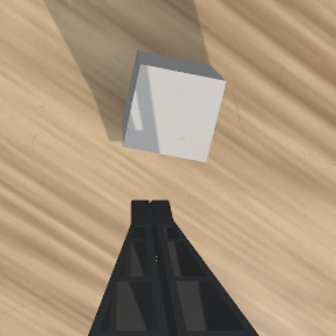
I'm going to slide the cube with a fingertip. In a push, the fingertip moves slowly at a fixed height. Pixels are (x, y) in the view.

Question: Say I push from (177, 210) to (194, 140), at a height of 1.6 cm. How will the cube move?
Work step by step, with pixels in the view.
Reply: In the view, it goes mostly up.
The center of mass is at (169, 103). Projected to the push's height, it's at (171, 107).
The push's line passes right of the center of mass.
Pushing up, right of the center of mass, turns it counterclockwise.
Answer: It slides, and turns counterclockwise by about 15° (seen from above).
